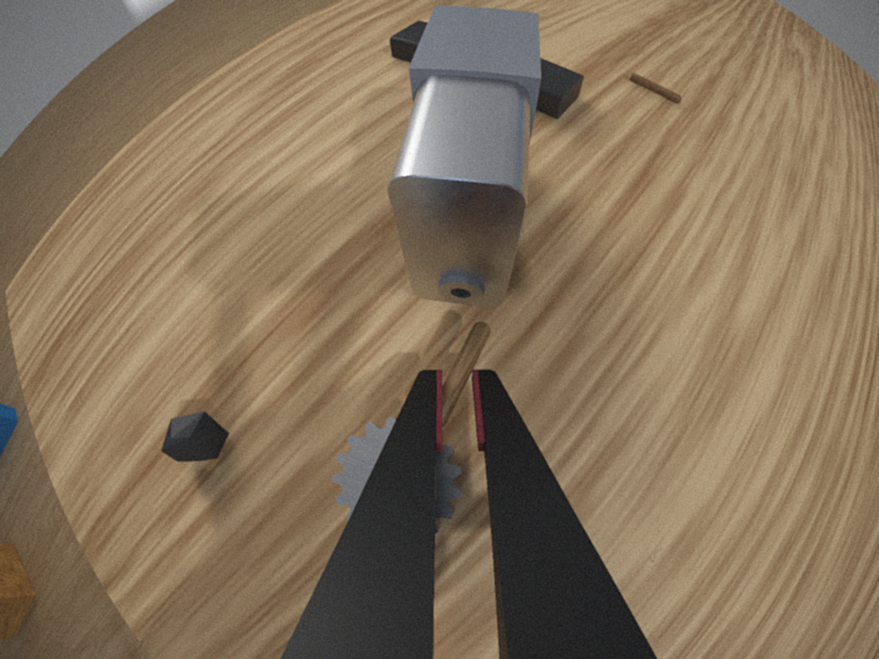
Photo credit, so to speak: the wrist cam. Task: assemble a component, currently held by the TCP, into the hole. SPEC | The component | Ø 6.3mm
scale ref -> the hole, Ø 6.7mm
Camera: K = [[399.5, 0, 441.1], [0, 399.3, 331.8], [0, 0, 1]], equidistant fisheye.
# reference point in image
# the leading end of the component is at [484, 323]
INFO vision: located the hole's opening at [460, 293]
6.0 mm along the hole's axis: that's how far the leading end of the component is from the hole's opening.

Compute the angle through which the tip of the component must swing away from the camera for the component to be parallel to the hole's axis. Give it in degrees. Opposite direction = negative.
2
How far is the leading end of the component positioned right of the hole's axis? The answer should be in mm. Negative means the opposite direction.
8.9
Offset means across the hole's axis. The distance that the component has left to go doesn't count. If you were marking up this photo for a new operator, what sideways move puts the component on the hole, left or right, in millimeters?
Left, 8.9 mm
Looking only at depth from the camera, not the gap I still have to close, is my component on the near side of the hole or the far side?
It's on the far side.
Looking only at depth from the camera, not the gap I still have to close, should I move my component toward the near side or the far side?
Toward the near side.
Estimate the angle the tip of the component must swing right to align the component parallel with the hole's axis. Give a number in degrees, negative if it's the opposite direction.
-18
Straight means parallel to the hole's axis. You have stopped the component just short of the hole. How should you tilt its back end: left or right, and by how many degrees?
Right, 18°
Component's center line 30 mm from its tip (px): [443, 405]
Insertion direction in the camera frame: [0.15, -0.93, 0.33]
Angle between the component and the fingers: 46°
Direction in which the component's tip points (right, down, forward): [0.45, -0.86, 0.26]
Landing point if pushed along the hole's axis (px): [486, 306]
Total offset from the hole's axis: 11.8 mm
